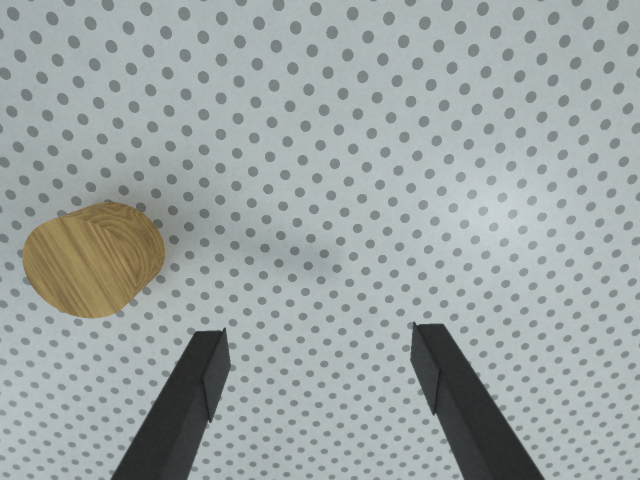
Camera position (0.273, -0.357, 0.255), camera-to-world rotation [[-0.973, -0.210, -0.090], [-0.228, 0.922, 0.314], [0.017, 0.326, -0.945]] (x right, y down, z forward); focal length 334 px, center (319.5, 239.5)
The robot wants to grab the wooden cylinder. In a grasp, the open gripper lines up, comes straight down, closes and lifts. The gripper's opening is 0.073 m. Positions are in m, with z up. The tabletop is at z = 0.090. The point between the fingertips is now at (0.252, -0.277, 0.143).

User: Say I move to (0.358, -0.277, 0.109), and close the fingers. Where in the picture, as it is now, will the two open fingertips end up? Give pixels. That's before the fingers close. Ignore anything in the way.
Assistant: (18, 261) and (176, 256)

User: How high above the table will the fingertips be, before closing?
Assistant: 0.019 m

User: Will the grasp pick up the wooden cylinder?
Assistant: Yes

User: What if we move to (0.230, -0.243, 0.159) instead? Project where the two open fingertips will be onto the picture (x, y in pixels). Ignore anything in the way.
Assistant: (261, 454) and (447, 447)

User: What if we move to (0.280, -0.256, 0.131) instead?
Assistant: (164, 359) and (329, 353)
